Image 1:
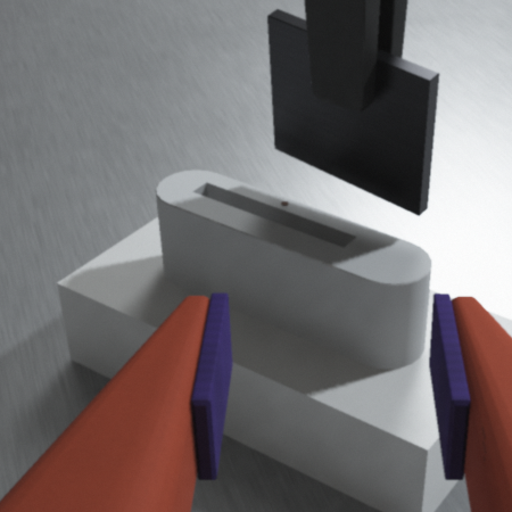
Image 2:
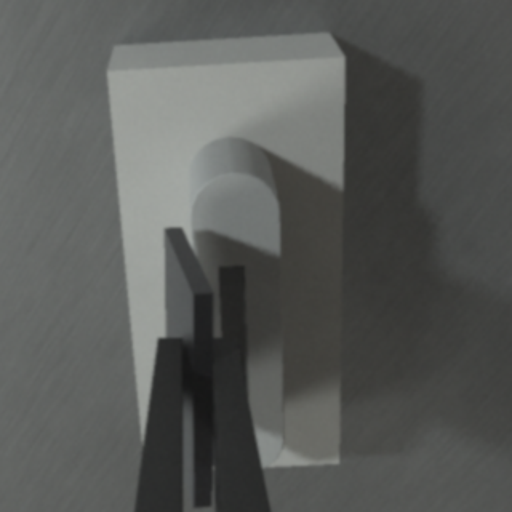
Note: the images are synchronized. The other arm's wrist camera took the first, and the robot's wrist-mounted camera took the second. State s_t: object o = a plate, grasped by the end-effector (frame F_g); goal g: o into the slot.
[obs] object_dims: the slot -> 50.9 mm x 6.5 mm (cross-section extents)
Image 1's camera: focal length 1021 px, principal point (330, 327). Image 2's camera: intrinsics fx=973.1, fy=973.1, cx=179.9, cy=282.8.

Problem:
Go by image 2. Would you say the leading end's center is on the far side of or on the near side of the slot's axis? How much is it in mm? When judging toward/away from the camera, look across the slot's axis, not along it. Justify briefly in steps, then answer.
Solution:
Image 2: leading end at (173, 323), slot at (235, 356)
Image 1: leading end at (348, 178), slot at (272, 213)
Let g be the gap along the axis, d the offset away from image 2's camera, and s the offset to the right in image 2
s ≈ -14.8 mm
In image 2 it looks -9.2 mm out along the axis: 0.51 g + 0.86 d + 0.05 s = -9.2
In image 1 it looks 9.2 mm out along the axis: 0.85 g + 0.31 d - 0.41 s = 9.2
Solving: g = 9.3 mm, d = -15.3 mm
So: near side, 15.3 mm
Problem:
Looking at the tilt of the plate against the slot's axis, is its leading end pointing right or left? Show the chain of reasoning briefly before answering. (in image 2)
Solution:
Leading end at (173, 323)
30 mm back along its center line: (193, 379)
If it were straight, that would be at (172, 390)
The difference has a component of 21.5 px right
At about 4.71 px/mm, that's 21.5 / 4.71 = 4.6 mm
Its rear end leans asin(4.6 / 30) = 9° that way, so its leading end points left
So: left
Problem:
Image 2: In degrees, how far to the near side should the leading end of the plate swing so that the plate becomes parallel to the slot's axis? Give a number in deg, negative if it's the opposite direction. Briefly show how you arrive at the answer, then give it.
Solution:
Leading end at (173, 323)
30 mm back along its center line: (193, 379)
If it were straight, that would be at (172, 390)
The difference has a component of 9.6 px to the near side
At about 4.01 px/mm, that's 9.6 / 4.01 = 2.4 mm
Its rear end leans asin(2.4 / 30) = 5° that way, so its leading end points to the far side
So: 5
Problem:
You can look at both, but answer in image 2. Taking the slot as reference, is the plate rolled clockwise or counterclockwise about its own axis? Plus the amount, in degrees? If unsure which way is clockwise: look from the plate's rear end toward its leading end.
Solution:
clockwise, 3°
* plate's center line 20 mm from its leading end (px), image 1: (349, 117)
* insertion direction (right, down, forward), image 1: [-0.01, 0.79, 0.61]
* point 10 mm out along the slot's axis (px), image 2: (237, 376)
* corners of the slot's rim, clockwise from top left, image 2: (218, 266), (244, 265), (250, 437), (226, 439)
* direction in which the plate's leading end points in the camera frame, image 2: [-0.15, -0.36, 0.92]
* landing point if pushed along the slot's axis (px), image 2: (174, 305)
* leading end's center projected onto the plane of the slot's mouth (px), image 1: (348, 207)
